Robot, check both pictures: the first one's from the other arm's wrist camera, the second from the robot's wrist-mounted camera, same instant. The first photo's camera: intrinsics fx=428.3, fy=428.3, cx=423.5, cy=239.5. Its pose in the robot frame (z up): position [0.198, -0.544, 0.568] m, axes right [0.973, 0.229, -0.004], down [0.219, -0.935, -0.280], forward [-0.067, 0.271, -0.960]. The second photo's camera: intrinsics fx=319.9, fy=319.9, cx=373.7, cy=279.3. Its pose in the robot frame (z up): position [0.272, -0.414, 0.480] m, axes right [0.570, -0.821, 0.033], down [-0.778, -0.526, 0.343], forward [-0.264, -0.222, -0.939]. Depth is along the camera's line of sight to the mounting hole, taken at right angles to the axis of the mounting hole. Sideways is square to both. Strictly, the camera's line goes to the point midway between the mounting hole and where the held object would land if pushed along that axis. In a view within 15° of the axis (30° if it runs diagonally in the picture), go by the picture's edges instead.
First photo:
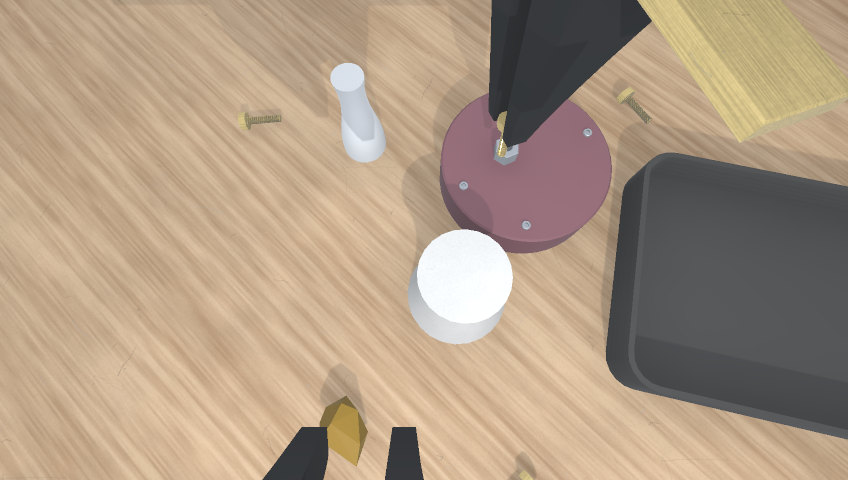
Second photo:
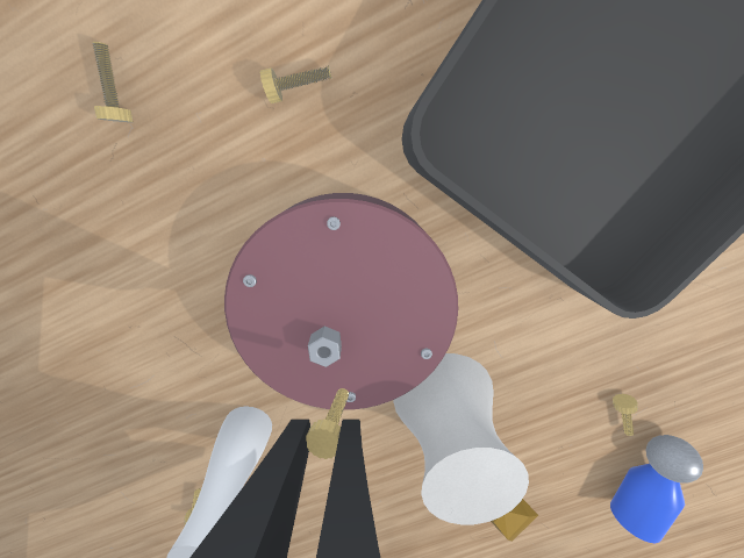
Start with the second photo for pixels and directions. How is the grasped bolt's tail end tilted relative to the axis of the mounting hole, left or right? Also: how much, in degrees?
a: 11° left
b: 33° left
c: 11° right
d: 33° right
a
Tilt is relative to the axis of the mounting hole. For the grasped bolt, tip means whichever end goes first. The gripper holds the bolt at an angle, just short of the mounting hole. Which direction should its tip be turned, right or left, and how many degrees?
Left, 11 degrees
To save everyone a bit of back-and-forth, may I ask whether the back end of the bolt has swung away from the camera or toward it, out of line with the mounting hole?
Toward
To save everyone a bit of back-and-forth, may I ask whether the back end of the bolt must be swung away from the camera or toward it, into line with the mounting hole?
Away
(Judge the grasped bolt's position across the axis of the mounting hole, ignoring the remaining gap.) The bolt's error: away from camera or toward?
Away from the camera.
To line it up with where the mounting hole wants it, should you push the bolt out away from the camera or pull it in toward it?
Pull in
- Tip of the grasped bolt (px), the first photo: (501, 153)
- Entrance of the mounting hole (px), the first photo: (507, 146)
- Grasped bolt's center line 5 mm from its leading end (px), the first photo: (503, 146)
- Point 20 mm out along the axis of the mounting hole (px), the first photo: (516, 123)
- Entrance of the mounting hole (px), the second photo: (323, 353)
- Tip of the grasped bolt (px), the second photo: (343, 393)
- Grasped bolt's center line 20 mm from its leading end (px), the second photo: (324, 439)
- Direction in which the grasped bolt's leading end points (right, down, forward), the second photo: [0.15, -0.27, 0.95]
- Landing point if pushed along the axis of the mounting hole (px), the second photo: (344, 373)
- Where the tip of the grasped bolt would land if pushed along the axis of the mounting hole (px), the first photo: (497, 164)
